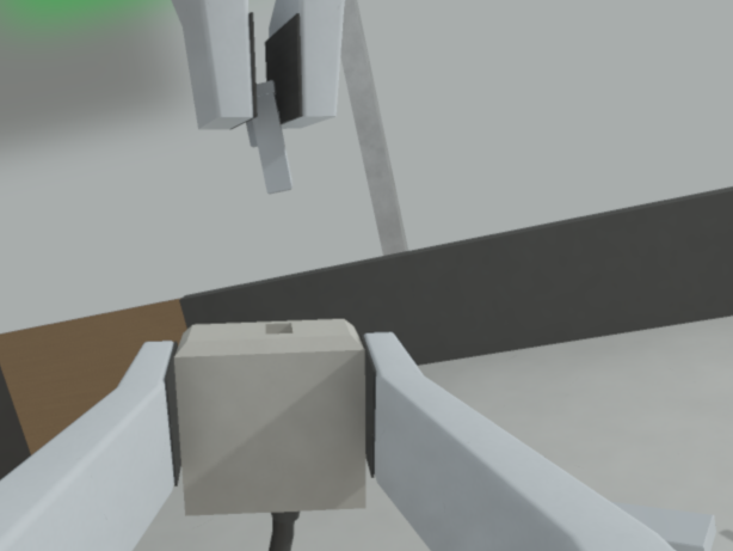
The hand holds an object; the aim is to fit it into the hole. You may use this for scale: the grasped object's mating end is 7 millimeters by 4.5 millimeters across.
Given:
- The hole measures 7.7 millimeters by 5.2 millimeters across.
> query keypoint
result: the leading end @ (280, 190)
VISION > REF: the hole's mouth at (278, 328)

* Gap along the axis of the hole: 27 mm
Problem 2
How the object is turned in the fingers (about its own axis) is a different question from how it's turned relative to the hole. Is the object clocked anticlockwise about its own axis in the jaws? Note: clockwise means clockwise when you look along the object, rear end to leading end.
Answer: No
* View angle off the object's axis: 85°
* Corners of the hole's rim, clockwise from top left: (265, 323), (291, 322), (293, 333), (265, 334)
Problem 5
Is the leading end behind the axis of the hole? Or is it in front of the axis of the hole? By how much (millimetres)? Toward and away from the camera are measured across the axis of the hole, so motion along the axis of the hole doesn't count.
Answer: In front, 3 mm
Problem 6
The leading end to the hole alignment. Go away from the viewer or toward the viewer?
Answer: Away
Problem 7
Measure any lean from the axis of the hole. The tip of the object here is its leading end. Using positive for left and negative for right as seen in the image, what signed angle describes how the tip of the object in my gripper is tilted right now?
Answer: -9°
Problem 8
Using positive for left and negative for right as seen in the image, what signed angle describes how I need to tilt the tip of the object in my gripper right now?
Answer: 9°
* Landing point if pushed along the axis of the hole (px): (285, 332)
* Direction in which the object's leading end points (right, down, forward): [0.20, 0.95, 0.23]
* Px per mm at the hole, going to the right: 5.1
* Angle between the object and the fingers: 10°
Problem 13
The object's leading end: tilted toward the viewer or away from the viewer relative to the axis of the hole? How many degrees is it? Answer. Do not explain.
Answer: 0°
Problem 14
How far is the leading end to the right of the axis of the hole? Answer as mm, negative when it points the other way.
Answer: 1
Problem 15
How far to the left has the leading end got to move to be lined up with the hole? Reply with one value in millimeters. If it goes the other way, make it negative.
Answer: 1
